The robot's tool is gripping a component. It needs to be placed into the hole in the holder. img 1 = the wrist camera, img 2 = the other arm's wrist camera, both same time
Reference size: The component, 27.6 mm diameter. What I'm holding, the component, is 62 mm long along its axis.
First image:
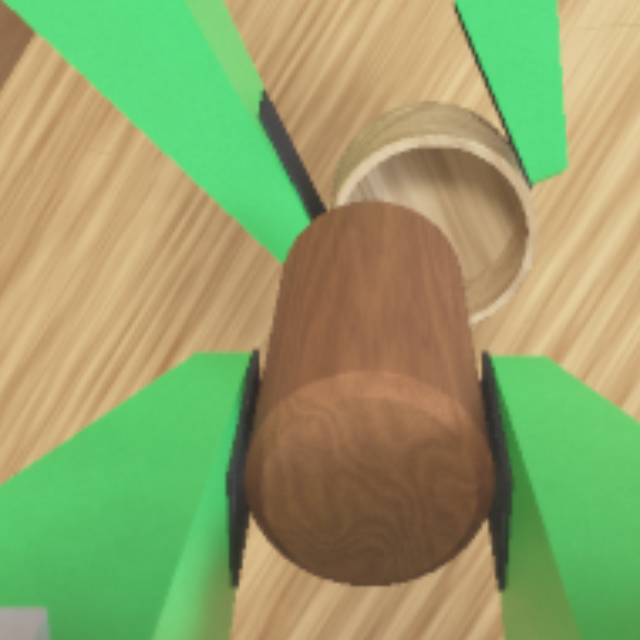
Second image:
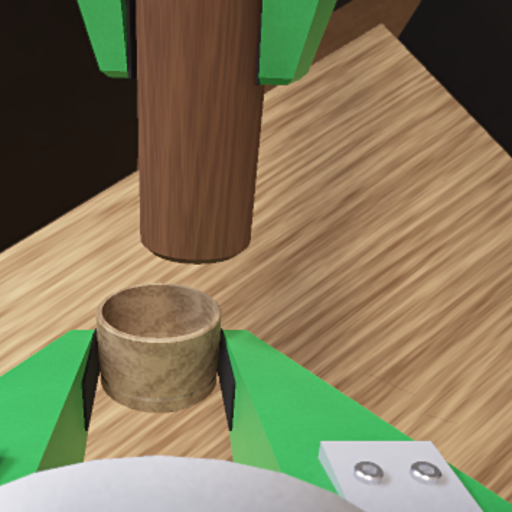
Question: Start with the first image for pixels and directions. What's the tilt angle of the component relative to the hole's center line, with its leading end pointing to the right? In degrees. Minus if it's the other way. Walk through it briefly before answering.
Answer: Leading end at (371,282)
50 mm back along its center line: (369,440)
If it were straight, that would be at (369,440)
The difference has a component of 0.0 px to the right
At about 8.5 px/mm, that's 0.0 / 8.5 = 0.0 mm
Its back end leans asin(0.0 / 50) = 0° that way
So: 0
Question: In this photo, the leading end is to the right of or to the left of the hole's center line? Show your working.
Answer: Leading end at (371,282), hole at (432,238)
Gap along the axis ≈ 20.3 mm
Pushed straight in, it lands at (372,237)
Its miss has a component of 60.5 px to the left
Scale that way ≈ 5.98 px/mm
Offset = 60.5 / 5.98 = 10.1 mm
So: Left
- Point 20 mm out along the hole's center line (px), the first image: (437,282)
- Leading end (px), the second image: (194,246)
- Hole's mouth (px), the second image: (158,309)
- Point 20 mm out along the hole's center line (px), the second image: (158,240)
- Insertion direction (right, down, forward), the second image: [0.00, 0.85, 0.53]
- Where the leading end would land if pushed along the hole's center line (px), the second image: (192,316)
